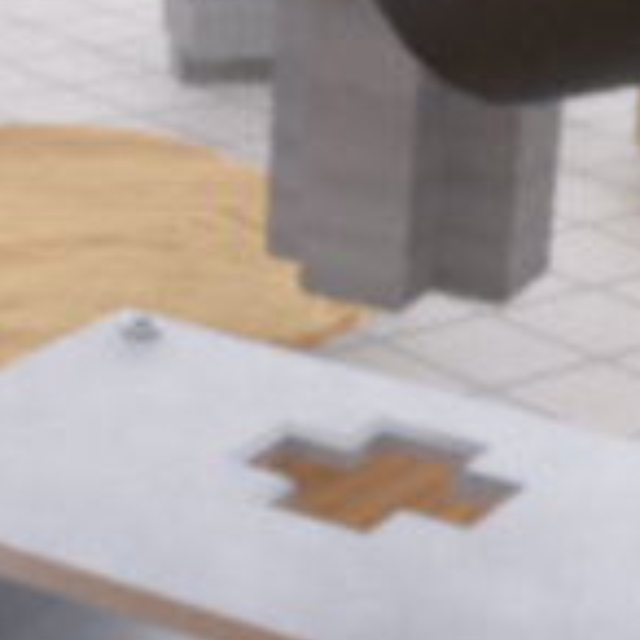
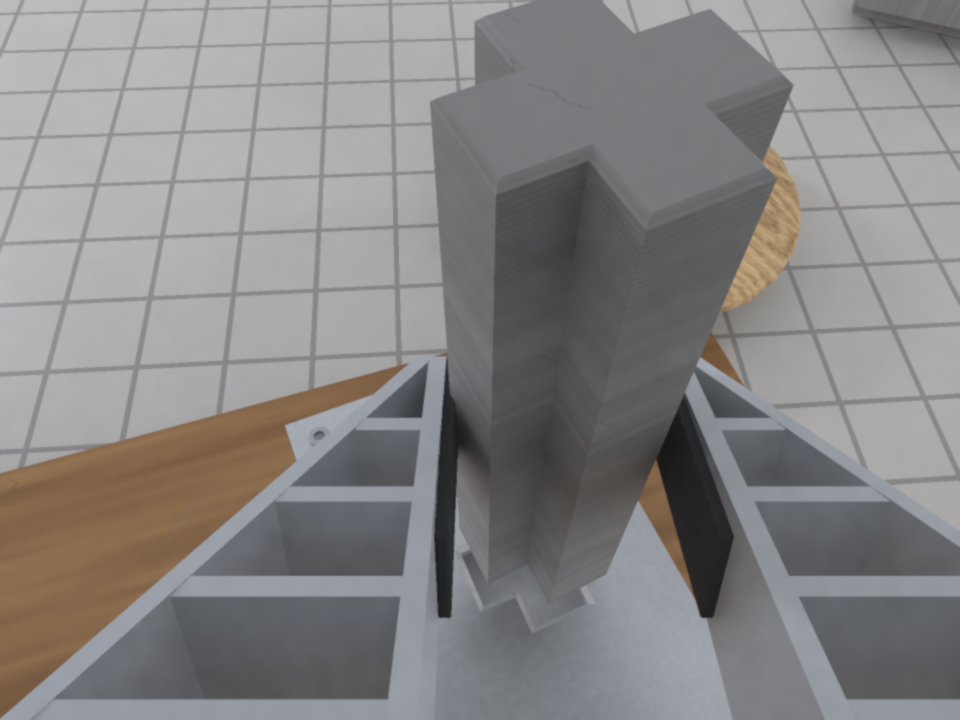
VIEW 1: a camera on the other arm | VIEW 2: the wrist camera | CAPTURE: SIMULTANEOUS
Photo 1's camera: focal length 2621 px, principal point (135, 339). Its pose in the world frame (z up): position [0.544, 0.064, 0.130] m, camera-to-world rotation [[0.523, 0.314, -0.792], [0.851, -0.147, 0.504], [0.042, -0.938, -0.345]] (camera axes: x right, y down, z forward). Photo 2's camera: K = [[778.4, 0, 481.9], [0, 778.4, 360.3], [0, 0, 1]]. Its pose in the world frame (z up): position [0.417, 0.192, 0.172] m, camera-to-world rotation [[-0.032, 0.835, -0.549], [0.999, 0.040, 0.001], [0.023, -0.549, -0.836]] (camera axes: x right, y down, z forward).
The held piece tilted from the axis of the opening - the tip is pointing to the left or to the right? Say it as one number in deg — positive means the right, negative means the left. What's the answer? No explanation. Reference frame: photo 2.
+1

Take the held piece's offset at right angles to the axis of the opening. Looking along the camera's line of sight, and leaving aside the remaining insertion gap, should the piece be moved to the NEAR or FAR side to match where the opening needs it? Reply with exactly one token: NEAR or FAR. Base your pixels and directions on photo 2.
FAR

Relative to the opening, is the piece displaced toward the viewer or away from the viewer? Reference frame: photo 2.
Toward the viewer

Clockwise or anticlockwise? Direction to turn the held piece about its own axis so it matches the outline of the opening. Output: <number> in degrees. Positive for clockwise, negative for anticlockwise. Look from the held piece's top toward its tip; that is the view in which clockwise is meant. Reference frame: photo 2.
+3

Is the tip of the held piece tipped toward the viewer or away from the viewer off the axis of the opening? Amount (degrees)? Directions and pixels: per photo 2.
away, 1°

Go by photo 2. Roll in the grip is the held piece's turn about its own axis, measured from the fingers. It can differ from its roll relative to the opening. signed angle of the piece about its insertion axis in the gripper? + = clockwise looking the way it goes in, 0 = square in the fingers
-27°

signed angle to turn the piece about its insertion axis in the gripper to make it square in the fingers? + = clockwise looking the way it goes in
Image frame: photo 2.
+27°
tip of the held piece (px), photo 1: (405, 269)
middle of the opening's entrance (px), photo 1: (373, 471)
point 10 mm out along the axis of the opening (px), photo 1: (381, 369)
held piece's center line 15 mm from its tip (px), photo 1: (416, 104)
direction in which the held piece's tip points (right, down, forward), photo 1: [-0.03, 0.93, 0.36]
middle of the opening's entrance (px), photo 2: (532, 552)
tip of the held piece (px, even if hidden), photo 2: (539, 524)
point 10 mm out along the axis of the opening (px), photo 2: (536, 531)
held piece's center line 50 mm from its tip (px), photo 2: (570, 344)
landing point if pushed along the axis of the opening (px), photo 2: (530, 567)
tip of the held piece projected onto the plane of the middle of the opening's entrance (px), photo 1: (387, 483)

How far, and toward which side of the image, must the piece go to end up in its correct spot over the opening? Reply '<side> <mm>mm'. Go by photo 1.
left 1.4mm

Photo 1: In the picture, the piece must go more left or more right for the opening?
More left
